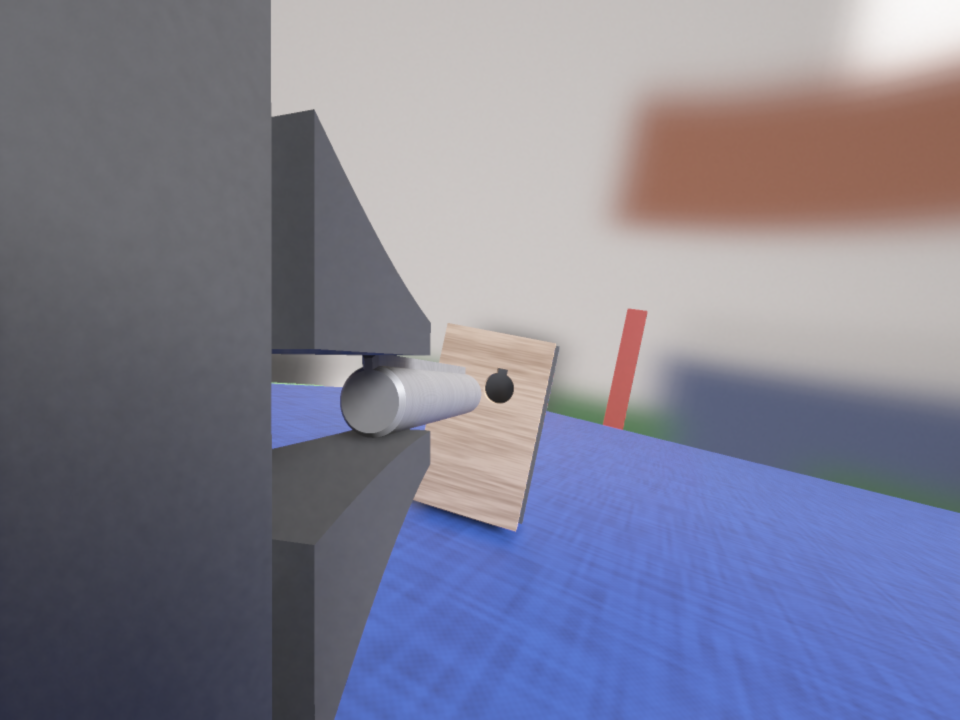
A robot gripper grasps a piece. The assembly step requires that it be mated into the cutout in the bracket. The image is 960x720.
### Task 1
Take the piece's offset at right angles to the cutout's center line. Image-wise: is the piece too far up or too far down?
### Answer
Too far down
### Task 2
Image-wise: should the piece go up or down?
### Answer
Up
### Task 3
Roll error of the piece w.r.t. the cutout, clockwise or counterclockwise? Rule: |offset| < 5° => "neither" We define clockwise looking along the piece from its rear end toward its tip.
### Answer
Counterclockwise
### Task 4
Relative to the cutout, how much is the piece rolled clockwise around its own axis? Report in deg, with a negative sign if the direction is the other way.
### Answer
-16
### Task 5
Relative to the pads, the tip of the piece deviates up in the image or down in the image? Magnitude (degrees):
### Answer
Down, 3°
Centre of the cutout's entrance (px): (498, 388)
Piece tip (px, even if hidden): (462, 393)
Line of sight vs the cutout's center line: 10°
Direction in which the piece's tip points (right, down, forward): [0.23, 0.05, 0.97]
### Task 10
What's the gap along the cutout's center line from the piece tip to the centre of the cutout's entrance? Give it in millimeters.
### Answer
Unclear when looking along the axis: about 57 to 77 mm. A side view would settle it.
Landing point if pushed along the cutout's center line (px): (496, 391)
